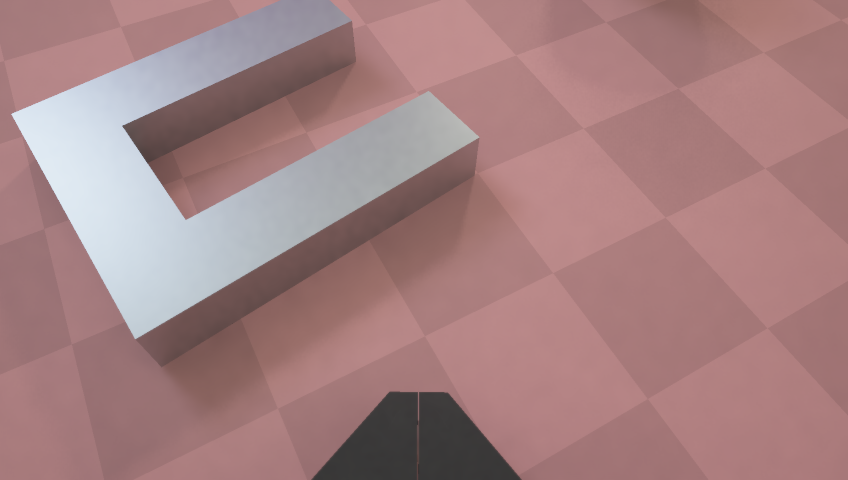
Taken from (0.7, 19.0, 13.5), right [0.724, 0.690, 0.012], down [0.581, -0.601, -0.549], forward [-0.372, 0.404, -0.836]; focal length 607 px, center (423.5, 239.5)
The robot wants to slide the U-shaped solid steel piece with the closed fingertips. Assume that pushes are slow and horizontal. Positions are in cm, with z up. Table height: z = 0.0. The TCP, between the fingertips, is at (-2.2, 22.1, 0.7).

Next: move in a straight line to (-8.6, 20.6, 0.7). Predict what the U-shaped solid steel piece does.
It slides, and turns clockwise by about 15° (seen from above).
